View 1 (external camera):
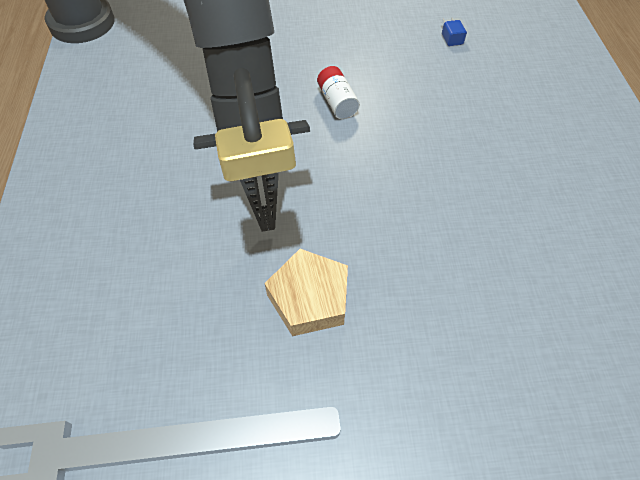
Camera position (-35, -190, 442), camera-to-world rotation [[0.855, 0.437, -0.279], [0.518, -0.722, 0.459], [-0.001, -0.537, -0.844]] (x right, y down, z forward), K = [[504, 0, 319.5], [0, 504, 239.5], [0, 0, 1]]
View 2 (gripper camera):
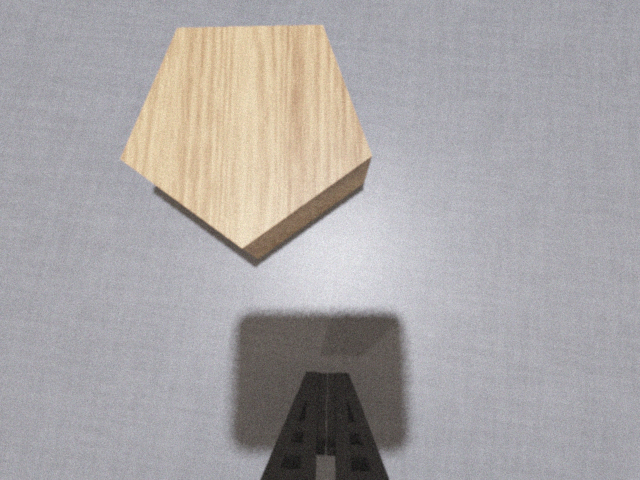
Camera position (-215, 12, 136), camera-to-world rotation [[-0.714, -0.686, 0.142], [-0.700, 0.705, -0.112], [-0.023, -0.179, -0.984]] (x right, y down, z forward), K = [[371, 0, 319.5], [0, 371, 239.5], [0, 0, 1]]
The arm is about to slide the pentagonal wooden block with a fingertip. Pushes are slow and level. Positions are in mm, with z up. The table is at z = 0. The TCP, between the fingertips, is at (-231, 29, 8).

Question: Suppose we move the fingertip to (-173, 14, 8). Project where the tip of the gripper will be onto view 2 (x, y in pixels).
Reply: (240, 226)

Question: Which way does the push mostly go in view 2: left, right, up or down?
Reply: up

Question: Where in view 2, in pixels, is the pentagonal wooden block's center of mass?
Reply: (254, 137)

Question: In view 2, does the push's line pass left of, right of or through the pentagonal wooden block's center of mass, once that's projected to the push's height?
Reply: Left of it

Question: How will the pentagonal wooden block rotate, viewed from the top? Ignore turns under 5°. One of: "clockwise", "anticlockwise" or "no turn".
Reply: clockwise
